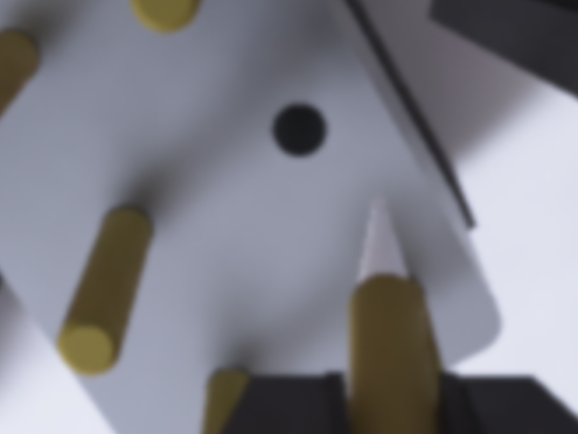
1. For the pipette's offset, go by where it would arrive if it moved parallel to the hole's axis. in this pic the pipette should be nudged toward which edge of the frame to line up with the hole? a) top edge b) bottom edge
a

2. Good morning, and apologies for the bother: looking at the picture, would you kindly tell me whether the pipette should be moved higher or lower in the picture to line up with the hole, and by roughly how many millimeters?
Higher, by 4.5 mm

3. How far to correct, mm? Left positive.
10.1 mm

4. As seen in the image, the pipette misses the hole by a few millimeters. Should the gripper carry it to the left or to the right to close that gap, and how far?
To the left, 10.1 mm

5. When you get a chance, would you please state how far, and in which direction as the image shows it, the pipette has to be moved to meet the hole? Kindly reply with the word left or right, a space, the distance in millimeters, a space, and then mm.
left 10.1 mm

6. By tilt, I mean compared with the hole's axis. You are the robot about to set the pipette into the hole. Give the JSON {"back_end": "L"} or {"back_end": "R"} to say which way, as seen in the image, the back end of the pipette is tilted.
{"back_end": "L"}

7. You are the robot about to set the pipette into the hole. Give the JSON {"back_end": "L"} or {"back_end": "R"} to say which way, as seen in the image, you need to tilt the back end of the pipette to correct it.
{"back_end": "R"}
